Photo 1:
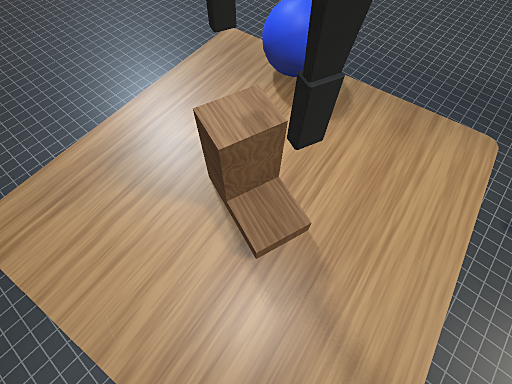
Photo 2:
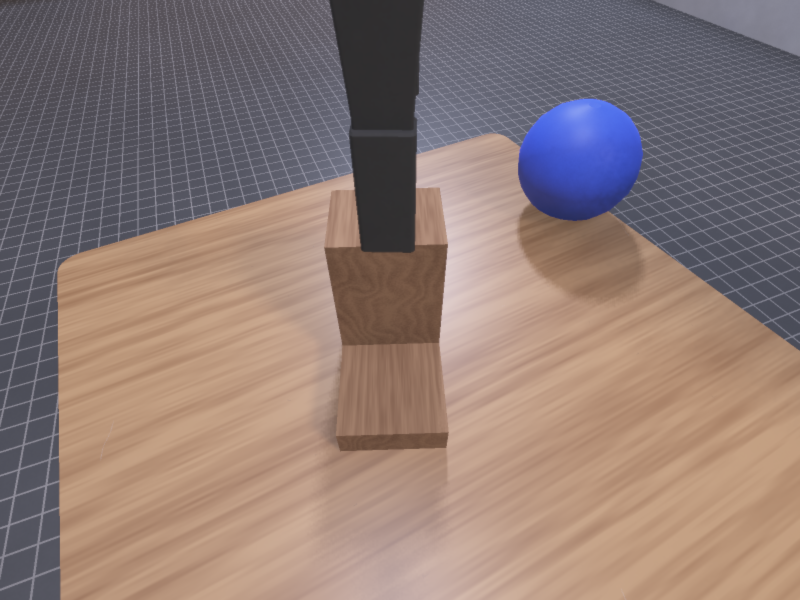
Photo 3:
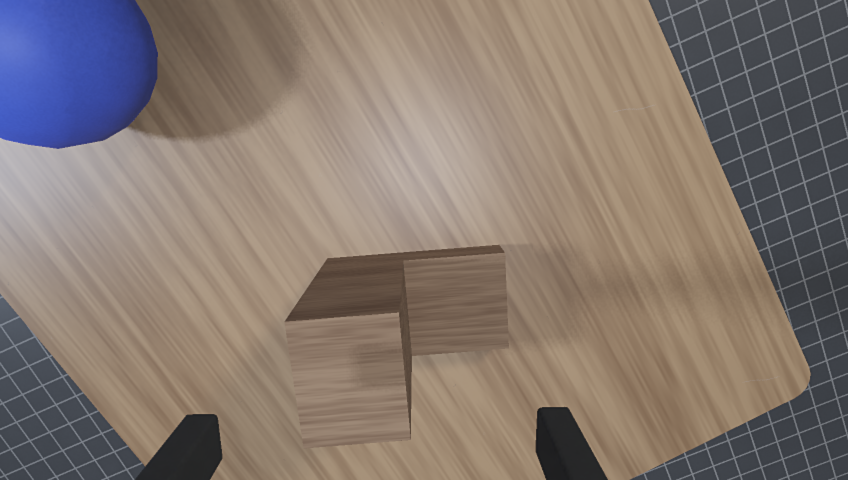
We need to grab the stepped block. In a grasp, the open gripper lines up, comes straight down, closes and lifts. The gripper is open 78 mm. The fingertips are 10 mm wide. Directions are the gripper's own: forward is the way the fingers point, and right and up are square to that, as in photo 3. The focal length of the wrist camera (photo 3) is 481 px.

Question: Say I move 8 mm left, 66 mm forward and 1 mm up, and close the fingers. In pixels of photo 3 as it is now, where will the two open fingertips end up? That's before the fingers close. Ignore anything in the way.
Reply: [268, 324] and [472, 321]

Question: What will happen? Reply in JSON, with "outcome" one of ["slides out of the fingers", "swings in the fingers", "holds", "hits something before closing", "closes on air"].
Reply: {"outcome": "holds"}

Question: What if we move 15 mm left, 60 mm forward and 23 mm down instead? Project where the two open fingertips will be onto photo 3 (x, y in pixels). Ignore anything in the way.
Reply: [250, 393] and [456, 389]

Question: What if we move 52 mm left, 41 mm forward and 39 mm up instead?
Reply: [92, 244] and [344, 241]

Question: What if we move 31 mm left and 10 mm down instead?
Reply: [99, 474] and [410, 467]

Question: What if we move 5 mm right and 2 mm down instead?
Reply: [243, 444] and [555, 438]
